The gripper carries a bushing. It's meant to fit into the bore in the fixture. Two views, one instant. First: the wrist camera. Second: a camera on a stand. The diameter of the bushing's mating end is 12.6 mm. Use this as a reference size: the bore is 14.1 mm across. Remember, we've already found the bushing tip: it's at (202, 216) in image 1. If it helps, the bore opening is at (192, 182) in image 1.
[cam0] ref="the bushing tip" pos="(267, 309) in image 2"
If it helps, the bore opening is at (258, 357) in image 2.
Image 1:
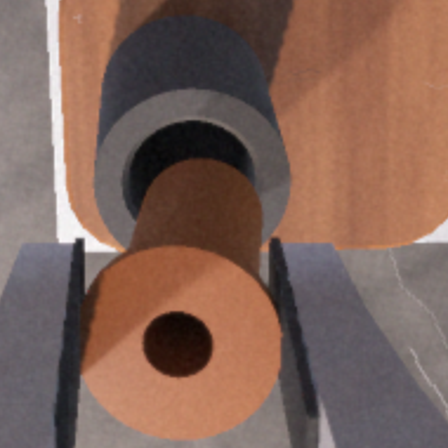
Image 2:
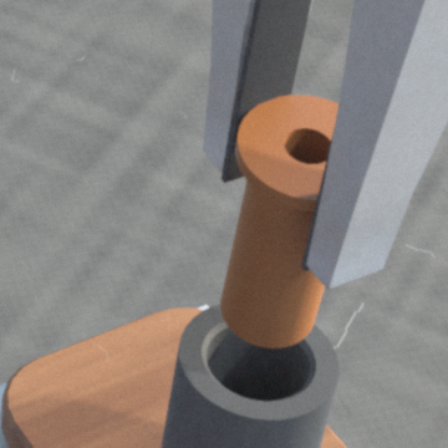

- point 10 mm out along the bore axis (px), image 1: (195, 218)
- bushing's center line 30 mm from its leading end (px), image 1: (179, 333)
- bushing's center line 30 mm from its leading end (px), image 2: (305, 158)
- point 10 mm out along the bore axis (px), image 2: (270, 306)
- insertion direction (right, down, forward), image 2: [-0.06, 0.78, 0.62]
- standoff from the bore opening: 8.6 mm
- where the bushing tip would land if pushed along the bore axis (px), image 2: (258, 353)
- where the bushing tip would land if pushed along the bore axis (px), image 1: (198, 186)
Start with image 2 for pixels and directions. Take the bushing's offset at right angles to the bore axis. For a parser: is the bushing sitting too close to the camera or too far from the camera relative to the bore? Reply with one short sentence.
It is too far from the camera.
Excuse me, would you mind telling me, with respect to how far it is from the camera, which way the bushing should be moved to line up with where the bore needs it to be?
Nearer the camera
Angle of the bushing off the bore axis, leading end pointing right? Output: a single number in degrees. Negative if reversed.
-1
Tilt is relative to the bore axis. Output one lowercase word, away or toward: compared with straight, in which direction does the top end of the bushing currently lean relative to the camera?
toward
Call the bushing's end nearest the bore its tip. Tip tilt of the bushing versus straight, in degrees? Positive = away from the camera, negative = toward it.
+7°
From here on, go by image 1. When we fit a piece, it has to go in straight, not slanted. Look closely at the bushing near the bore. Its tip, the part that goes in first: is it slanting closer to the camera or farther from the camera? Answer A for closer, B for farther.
B
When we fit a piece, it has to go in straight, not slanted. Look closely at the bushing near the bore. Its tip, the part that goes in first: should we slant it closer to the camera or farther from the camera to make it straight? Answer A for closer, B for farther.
A
